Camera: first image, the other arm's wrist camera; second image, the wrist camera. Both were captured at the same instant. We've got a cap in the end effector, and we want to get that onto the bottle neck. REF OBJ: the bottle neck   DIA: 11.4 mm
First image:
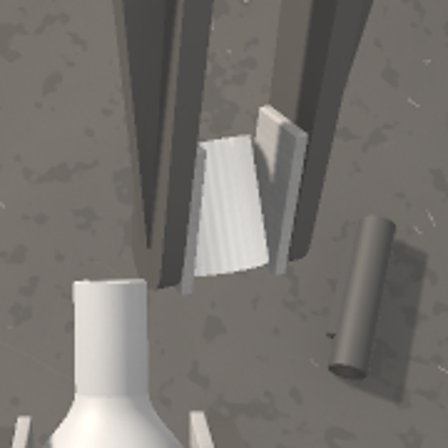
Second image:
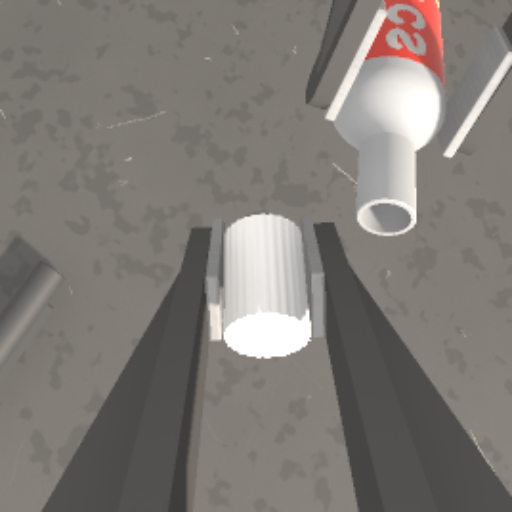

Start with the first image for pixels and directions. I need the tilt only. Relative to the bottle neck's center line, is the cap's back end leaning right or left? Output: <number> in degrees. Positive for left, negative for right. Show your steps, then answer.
Leading end at (222, 268)
20 mm back along its center line: (204, 153)
If it were straight, that would be at (221, 152)
The difference has a component of 16.9 px left
At about 5.89 px/mm, that's 16.9 / 5.89 = 2.9 mm
Its back end leans asin(2.9 / 20) = 8° that way, so its leading end points right
Final answer: 8
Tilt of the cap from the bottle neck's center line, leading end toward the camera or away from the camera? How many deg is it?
5° away
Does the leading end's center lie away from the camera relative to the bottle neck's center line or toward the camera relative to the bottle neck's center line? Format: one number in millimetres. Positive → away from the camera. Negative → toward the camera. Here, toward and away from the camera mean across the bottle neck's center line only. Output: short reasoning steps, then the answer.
The first image: leading end at (222, 268), bottle neck at (110, 280)
The second image: leading end at (262, 238), bottle neck at (386, 218)
Let g be the gap along the axis, d the offset away from the first image's camera, and s the offset to the right in the first image
s ≈ 18.4 mm
In the first image it looks 1.9 mm out along the axis: 1.0 g + 0.03 d = 1.9
In the second image it looks 5.0 mm out along the axis: 0.8 g + 0.53 d - 0.29 s = 5.0
Solving: g = 1.4 mm, d = 17.4 mm
Final answer: 17.4
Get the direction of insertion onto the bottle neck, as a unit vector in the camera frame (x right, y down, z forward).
[0.02, 1.00, 0.02]
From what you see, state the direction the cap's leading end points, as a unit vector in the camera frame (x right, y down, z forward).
[0.17, 0.98, 0.09]
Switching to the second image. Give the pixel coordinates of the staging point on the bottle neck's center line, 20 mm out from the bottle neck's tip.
(385, 312)
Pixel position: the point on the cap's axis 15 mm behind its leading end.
(265, 303)
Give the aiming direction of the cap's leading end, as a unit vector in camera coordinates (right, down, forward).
[0.00, -0.69, 0.72]
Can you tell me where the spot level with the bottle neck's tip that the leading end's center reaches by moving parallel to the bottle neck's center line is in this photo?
(263, 232)
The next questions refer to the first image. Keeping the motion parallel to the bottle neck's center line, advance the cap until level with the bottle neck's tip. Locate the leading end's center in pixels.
(222, 276)
